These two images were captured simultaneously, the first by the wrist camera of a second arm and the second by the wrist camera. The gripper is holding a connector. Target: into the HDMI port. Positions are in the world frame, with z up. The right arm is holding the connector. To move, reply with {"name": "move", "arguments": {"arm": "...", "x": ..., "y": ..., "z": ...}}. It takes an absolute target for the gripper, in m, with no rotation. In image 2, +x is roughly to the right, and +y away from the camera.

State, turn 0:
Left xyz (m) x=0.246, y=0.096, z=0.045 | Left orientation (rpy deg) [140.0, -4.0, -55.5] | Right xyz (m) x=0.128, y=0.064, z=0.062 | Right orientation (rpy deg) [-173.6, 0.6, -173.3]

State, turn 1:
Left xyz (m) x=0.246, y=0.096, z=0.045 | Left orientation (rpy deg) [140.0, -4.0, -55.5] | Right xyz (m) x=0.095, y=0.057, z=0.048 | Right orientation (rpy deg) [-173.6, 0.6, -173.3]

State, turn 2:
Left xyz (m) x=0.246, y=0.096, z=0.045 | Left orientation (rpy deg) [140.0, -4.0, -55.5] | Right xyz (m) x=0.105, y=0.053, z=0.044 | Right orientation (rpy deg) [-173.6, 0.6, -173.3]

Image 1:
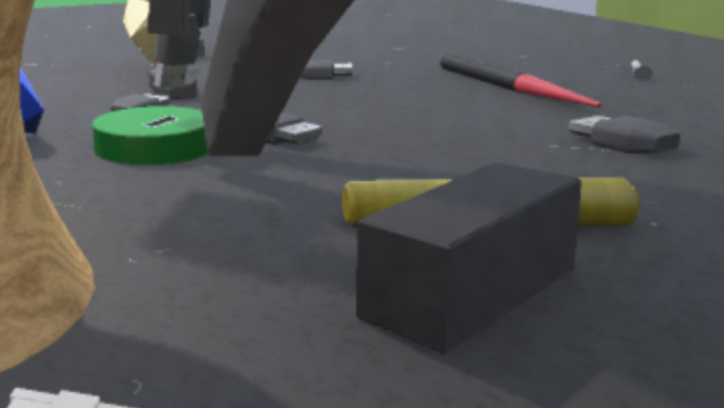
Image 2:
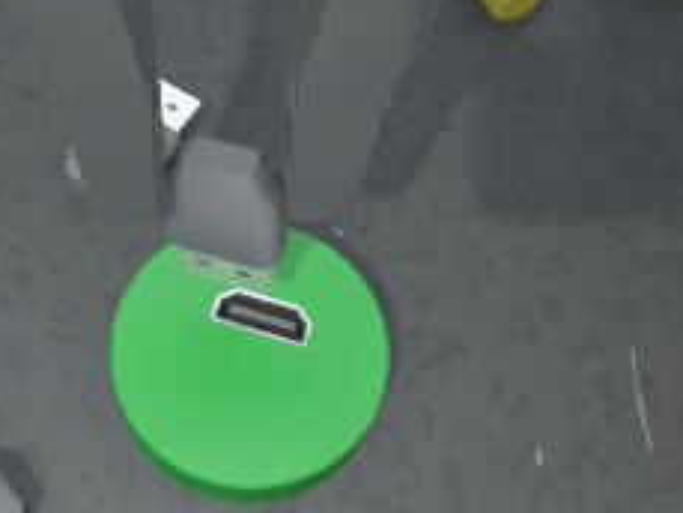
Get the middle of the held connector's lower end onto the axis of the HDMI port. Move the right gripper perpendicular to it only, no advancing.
{"name": "move", "arguments": {"arm": "right", "x": 0.111, "y": 0.052, "z": 0.044}}
